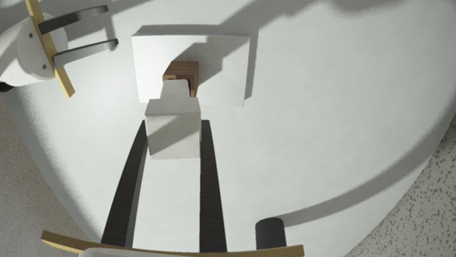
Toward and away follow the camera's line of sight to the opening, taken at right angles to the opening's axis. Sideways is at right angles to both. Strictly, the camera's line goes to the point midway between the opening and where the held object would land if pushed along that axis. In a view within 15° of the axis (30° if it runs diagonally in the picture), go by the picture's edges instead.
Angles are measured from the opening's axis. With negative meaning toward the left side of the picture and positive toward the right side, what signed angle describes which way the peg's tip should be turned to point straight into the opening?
+6°
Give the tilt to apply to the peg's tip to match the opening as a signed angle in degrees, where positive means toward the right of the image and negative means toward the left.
+6°
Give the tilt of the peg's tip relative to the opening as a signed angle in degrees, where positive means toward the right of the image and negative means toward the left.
-6°
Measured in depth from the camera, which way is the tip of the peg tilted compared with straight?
Away from the camera
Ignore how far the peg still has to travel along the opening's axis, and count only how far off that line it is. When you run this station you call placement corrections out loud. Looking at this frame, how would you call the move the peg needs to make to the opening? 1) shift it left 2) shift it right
2
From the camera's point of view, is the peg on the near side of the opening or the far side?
The near side.
